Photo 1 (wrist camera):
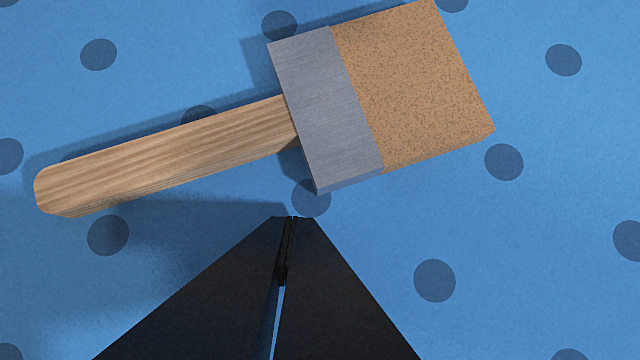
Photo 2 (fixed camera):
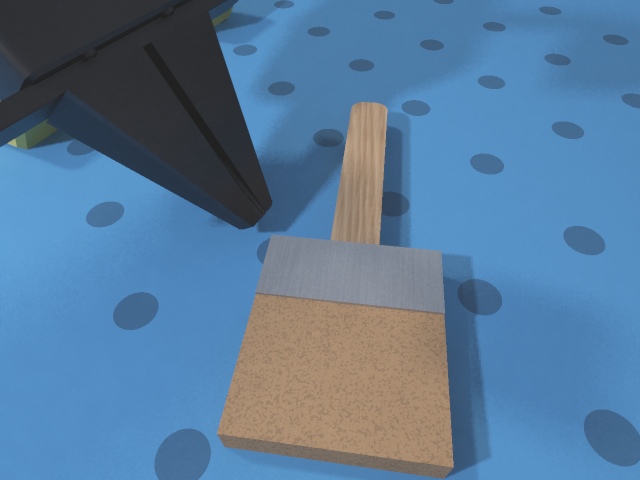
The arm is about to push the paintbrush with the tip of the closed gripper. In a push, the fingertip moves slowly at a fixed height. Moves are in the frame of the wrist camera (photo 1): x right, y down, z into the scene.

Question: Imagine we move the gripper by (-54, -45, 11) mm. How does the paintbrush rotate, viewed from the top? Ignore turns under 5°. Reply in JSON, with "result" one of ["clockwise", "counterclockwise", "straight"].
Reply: {"result": "clockwise"}
